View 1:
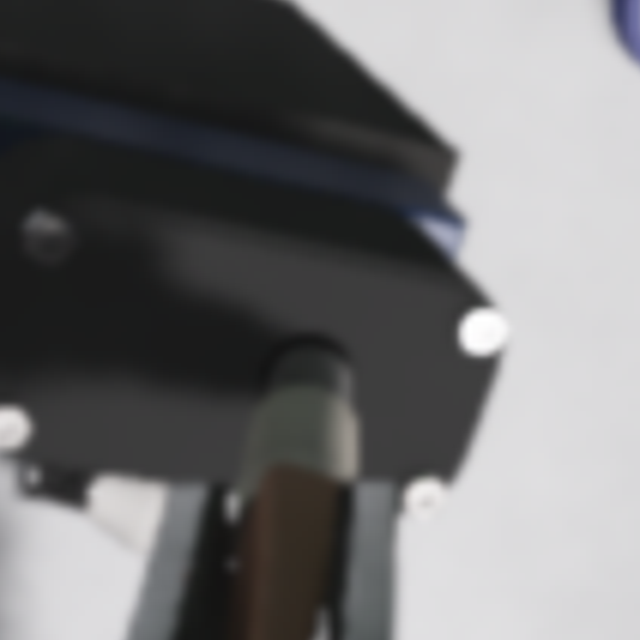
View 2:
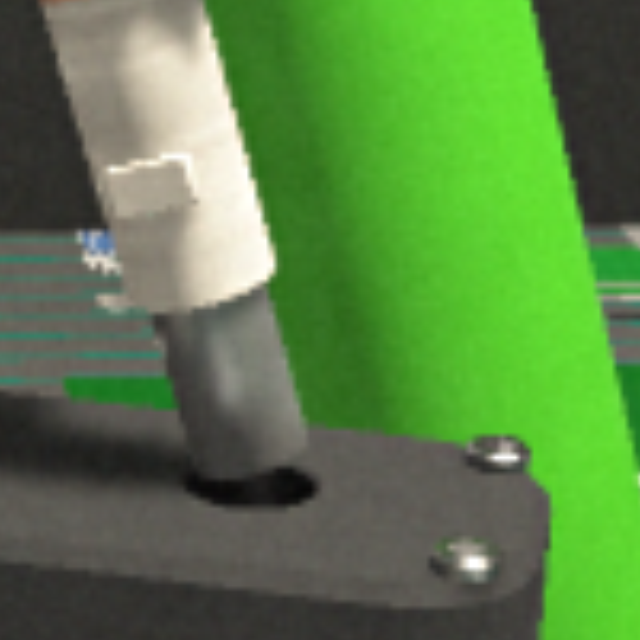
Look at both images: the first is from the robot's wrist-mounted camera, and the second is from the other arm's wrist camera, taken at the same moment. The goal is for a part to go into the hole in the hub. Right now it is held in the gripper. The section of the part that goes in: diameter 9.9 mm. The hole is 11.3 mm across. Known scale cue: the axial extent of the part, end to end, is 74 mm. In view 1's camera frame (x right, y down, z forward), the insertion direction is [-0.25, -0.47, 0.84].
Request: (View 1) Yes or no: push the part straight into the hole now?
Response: No. Tilt the part's rear end 17.3° to the right and 2.2° toward the bottom of the picture, pivoting on its leading end. Then guide it straight in.
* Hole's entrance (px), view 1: (306, 377)
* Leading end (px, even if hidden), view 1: (311, 384)
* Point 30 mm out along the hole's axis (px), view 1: (373, 484)
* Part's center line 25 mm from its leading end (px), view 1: (298, 469)
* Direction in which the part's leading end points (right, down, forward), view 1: [0.04, -0.46, 0.89]
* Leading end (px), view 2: (252, 455)
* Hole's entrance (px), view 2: (251, 482)
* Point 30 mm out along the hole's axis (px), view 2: (267, 138)
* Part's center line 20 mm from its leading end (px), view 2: (189, 235)
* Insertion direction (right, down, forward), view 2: [-0.06, 0.93, 0.37]
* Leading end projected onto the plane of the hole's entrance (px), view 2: (251, 482)
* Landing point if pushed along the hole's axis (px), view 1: (306, 376)
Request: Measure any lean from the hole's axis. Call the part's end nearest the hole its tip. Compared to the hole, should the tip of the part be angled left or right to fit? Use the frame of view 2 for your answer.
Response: Left.
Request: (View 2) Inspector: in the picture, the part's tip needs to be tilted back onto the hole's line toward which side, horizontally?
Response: Left
